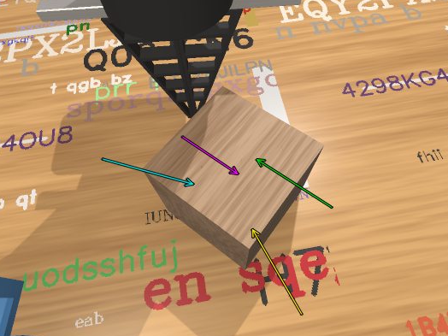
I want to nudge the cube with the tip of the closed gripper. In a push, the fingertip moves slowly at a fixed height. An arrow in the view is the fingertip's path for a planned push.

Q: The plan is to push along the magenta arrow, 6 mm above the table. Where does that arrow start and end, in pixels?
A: From (182, 136) to (237, 173)

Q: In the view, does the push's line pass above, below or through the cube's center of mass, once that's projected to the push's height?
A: Above it

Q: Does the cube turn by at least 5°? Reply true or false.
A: true
